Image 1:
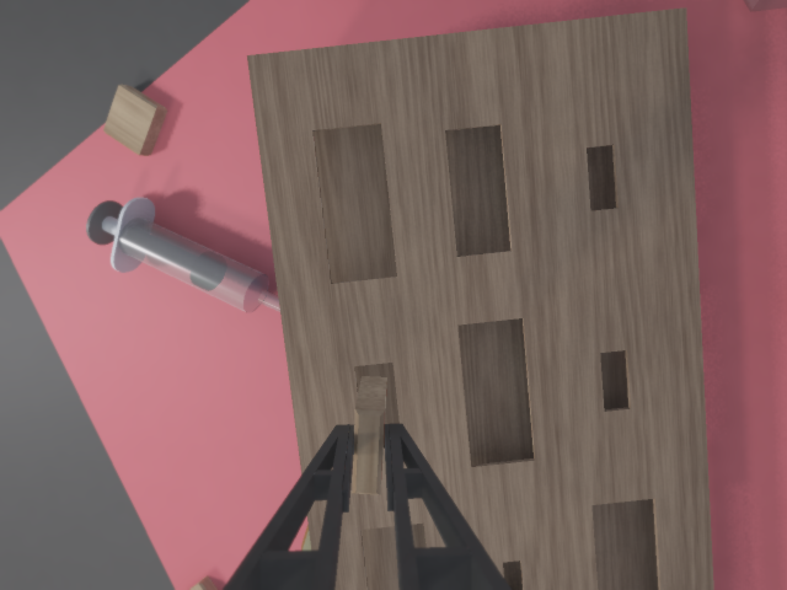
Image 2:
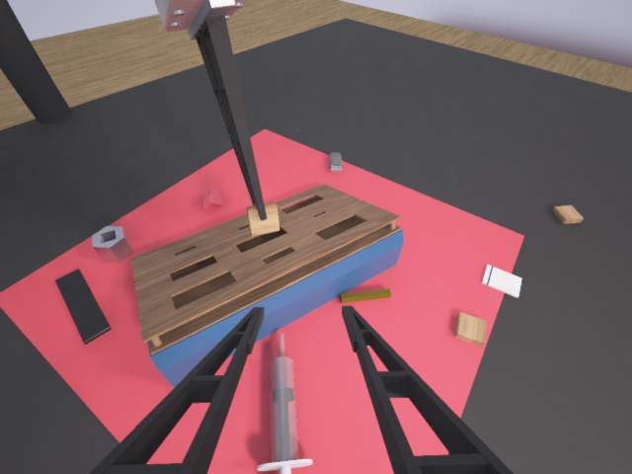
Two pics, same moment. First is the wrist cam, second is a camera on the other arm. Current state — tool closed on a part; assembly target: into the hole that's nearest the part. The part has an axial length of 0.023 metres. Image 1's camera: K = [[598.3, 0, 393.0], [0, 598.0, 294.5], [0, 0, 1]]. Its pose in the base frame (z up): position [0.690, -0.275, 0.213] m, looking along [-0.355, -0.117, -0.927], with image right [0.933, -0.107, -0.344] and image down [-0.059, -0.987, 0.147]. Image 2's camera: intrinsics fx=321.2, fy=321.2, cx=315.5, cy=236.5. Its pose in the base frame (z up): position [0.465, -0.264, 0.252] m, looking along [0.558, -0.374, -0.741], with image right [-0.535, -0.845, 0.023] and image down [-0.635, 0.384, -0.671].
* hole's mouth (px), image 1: [378, 406]
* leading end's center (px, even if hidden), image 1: [373, 413]
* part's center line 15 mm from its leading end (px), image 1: [369, 439]
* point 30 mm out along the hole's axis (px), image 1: [376, 441]
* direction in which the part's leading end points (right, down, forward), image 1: [0.02, -0.24, 0.97]
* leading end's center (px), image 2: [265, 232]
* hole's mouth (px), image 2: [278, 254]
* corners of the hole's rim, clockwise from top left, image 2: [260, 258], [289, 245], [295, 250], [266, 264]
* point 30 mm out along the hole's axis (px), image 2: [269, 222]
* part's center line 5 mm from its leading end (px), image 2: [264, 226]
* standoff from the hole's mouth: 24 mm
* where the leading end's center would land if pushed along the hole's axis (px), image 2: [272, 257]
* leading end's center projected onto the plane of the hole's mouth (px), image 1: [374, 389]

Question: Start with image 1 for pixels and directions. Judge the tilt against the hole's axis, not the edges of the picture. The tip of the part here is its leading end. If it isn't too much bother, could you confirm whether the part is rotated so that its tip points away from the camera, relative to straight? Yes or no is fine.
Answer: No

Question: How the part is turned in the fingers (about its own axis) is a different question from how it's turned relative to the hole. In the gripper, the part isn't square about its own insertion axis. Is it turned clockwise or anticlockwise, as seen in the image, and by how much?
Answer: clockwise, 3°

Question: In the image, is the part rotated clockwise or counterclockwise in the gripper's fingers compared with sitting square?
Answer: clockwise

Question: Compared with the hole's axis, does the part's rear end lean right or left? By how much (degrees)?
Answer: 1° left

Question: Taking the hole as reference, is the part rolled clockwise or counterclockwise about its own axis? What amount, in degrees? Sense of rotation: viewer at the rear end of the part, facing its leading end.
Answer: 9° clockwise

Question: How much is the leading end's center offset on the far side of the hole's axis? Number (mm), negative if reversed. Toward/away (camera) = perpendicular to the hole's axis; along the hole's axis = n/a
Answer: -5

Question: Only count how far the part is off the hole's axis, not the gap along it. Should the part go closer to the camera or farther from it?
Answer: Farther

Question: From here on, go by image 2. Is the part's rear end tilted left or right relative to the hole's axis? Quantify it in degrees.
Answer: 7° right

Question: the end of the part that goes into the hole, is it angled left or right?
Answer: left
